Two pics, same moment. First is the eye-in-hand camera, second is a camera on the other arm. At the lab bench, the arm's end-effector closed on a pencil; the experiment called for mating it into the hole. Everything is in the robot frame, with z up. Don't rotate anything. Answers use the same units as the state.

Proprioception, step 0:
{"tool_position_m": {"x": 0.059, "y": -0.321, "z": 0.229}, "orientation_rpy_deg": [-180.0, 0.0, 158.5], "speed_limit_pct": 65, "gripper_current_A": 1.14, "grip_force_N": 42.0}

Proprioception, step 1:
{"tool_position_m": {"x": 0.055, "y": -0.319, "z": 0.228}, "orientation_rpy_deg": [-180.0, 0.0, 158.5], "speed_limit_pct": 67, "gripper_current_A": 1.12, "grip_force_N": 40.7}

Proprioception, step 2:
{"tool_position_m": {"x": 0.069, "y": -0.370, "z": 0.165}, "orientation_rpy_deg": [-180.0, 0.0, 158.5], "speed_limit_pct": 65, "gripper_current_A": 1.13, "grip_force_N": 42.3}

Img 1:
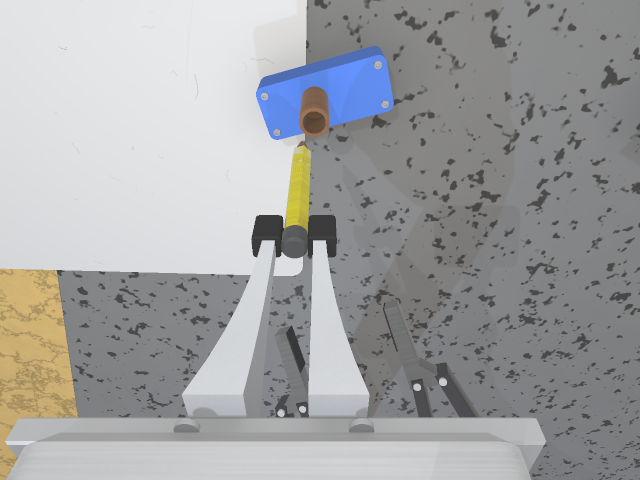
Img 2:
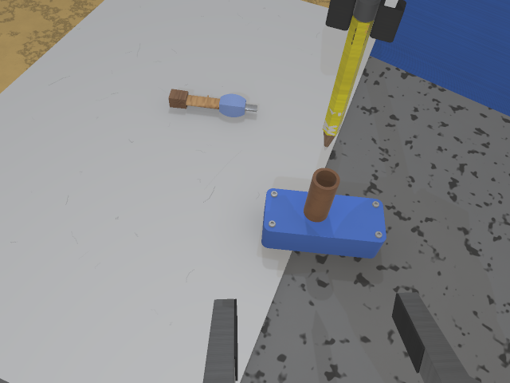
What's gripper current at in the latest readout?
1.13 A

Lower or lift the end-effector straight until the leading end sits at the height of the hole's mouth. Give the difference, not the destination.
{"x": 0.000, "y": 0.000, "z": -0.025}

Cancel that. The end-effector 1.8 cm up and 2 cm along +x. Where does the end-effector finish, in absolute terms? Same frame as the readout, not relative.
{"x": 0.089, "y": -0.370, "z": 0.183}

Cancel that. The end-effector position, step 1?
{"x": 0.055, "y": -0.319, "z": 0.228}
